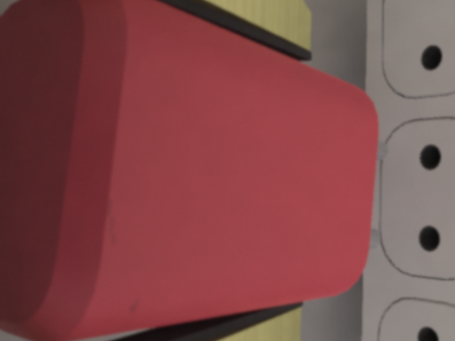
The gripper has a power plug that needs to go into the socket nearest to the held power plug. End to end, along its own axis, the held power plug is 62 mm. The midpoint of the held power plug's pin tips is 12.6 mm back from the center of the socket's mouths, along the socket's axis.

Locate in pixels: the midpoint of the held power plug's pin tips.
[377, 194]
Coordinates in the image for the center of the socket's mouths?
[429, 197]
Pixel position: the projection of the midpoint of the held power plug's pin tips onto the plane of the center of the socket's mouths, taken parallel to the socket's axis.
[411, 194]
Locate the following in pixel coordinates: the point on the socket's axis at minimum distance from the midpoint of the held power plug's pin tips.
[396, 198]
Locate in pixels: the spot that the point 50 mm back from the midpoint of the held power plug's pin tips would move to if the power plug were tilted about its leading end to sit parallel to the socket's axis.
[121, 194]
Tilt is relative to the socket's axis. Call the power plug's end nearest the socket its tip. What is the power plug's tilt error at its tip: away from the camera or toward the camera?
The tip is off by 4° away from the camera.
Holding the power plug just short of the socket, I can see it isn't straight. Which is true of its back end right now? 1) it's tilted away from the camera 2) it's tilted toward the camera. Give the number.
2
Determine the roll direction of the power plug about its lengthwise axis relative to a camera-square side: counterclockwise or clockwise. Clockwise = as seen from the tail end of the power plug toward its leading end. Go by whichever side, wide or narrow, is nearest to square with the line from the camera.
counterclockwise
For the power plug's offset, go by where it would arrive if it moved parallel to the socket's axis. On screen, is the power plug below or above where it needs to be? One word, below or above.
above
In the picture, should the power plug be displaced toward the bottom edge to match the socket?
Yes
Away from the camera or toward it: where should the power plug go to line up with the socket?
Toward it
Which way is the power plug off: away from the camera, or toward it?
away
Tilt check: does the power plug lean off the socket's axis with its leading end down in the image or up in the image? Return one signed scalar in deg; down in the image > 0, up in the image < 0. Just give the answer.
4
